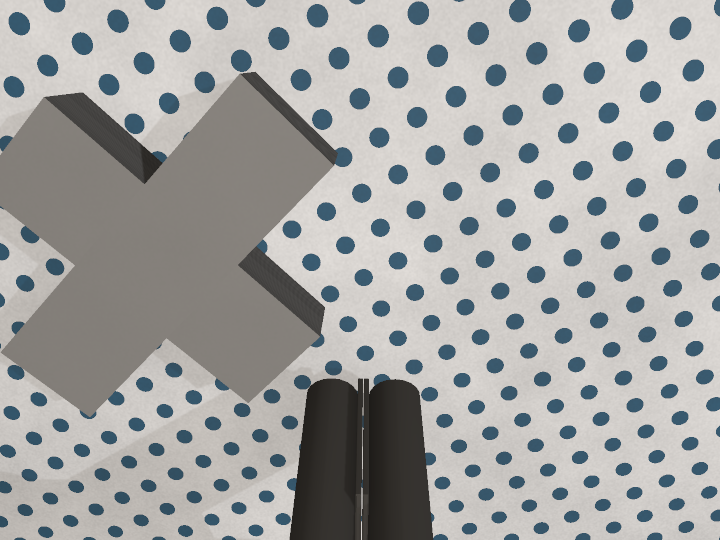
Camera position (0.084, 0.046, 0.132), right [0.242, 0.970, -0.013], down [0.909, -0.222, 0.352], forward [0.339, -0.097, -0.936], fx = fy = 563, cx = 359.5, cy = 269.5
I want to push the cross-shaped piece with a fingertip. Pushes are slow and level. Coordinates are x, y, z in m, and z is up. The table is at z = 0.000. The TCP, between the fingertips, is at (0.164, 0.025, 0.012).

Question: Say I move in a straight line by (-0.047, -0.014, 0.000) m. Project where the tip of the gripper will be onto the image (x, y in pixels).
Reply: (253, 248)

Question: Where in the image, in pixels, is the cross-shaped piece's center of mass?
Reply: (168, 253)

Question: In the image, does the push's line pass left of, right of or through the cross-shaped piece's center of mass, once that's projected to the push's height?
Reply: Right of it

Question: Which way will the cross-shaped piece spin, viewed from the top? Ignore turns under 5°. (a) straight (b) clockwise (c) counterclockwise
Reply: c

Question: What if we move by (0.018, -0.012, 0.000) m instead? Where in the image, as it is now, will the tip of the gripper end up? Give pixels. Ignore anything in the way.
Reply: (335, 473)

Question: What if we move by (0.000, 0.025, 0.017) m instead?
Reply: (472, 431)
